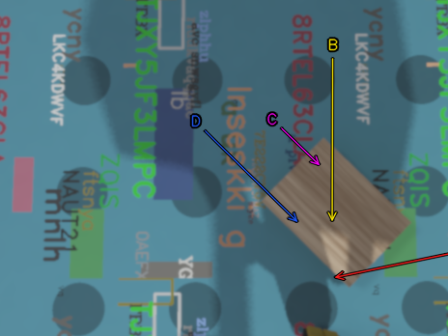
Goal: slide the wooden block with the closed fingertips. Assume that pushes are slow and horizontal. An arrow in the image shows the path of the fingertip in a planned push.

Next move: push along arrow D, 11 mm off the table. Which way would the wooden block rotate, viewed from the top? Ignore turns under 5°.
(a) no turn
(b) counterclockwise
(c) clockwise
b
